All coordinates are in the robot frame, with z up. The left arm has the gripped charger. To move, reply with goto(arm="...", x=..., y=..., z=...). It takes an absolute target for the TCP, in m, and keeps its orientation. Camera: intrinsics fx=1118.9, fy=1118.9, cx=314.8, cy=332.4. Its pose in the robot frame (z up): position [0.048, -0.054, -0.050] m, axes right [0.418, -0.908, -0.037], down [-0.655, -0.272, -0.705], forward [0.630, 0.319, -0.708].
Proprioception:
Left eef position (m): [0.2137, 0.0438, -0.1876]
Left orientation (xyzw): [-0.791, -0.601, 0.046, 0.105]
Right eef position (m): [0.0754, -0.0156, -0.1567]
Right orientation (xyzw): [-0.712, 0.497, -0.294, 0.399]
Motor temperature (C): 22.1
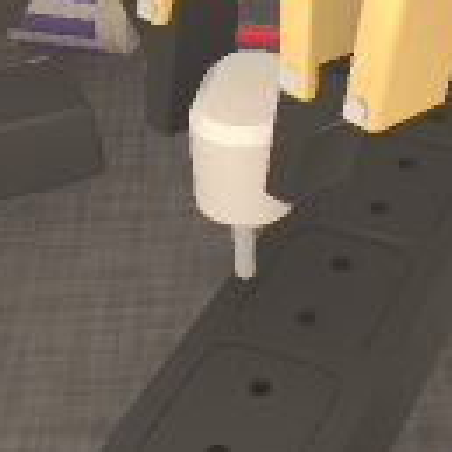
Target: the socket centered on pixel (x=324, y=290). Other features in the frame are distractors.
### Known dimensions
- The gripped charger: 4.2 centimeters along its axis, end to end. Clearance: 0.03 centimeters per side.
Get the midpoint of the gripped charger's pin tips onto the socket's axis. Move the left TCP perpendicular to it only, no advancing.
goto(arm="left", x=0.2131, y=0.0262, z=-0.1876)
